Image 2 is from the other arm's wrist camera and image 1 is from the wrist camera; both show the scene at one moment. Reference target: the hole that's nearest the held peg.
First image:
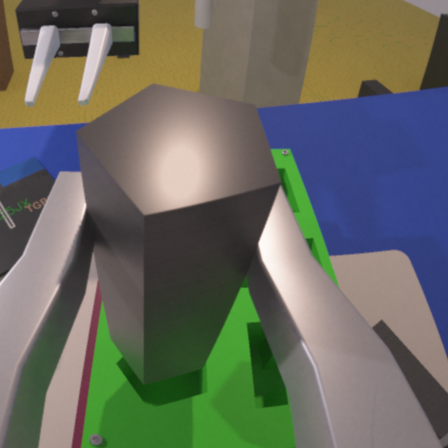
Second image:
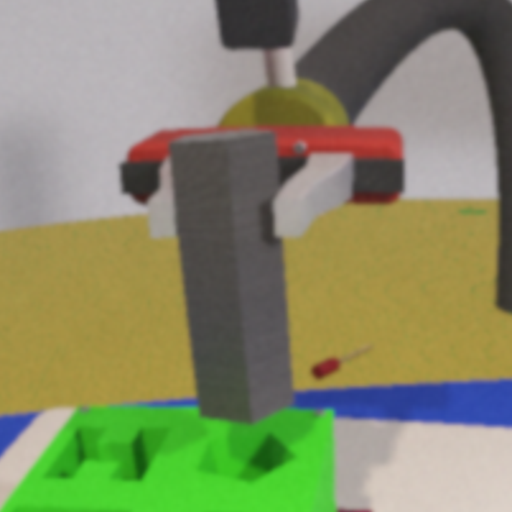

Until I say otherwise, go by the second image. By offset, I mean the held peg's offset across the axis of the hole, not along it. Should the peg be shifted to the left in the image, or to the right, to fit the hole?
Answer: It should be shifted to the left.

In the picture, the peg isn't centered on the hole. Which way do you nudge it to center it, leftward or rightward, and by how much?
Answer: Leftward, 1.7 mm

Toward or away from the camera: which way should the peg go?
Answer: Away from the camera

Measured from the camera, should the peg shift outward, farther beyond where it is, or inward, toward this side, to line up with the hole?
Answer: Outward

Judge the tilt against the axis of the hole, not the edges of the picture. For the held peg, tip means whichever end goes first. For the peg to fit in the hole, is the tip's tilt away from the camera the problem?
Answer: No

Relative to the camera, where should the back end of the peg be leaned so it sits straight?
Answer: Toward the camera
